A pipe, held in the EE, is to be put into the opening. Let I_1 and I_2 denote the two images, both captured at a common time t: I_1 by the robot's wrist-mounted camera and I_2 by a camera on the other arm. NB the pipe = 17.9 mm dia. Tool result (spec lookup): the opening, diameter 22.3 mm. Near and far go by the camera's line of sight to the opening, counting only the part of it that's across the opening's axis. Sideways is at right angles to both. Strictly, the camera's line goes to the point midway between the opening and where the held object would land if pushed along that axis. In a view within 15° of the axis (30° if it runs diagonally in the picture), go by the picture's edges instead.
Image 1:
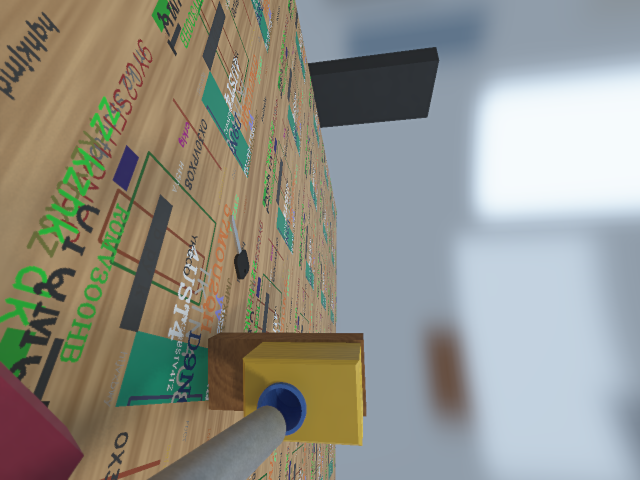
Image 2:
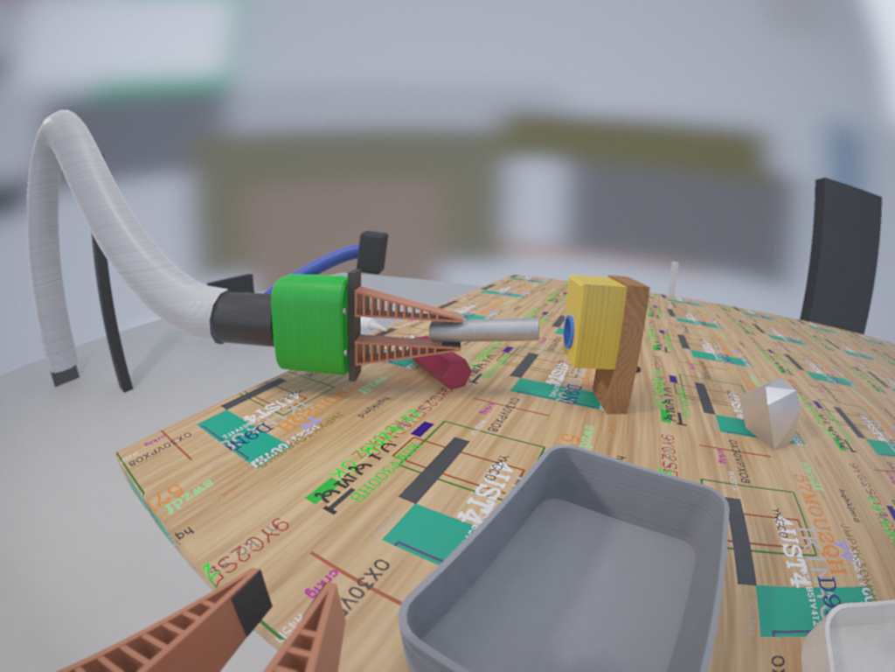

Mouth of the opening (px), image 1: (281, 409)
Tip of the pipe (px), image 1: (267, 427)
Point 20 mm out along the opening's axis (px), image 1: (269, 430)
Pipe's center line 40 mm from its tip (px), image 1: (215, 469)
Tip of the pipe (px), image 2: (538, 329)
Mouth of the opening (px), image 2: (567, 331)
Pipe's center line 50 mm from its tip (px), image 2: (476, 330)
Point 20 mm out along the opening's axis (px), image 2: (542, 330)
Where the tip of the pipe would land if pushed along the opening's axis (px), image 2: (566, 330)
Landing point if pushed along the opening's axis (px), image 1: (281, 404)

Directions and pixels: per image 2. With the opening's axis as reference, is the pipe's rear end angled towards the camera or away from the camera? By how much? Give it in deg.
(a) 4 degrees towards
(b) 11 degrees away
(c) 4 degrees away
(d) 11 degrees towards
b

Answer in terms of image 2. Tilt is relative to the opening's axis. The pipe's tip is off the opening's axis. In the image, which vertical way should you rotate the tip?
Down

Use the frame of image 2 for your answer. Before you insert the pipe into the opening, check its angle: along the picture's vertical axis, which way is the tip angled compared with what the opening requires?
Up

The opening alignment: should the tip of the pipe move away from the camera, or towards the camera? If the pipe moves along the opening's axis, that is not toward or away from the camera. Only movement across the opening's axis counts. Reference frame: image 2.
Towards

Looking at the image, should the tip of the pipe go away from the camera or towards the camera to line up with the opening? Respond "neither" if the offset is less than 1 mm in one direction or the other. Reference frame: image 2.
Towards
